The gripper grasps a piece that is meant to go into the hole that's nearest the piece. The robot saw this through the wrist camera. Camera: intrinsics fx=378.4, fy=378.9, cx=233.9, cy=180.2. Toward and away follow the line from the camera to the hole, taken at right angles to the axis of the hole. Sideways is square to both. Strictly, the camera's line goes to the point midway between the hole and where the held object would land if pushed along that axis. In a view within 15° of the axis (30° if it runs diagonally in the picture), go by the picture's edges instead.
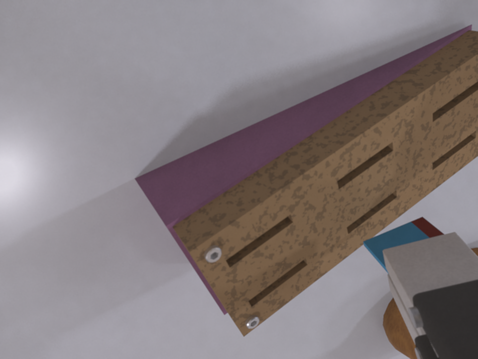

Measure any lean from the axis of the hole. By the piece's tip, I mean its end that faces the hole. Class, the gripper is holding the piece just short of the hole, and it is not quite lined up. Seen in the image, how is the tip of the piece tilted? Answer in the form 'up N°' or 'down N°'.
up 8°
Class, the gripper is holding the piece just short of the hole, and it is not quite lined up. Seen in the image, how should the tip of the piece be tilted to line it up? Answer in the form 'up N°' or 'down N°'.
down 8°
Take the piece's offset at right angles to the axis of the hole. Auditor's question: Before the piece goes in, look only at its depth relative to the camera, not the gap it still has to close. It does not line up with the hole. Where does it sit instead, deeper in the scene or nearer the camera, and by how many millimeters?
Deeper in the scene, 1.7 mm
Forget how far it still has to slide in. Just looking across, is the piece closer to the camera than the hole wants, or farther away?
farther away
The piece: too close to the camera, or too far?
Too far
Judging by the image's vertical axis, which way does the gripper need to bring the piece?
Up
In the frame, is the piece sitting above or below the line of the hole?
Below
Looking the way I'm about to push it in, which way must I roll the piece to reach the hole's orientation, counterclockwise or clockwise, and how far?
Counterclockwise, 3°.
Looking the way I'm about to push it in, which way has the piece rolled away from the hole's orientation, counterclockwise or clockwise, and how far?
Clockwise, 3°.
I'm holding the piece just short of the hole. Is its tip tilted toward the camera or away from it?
Away from the camera.
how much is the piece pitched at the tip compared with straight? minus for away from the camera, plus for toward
-16°
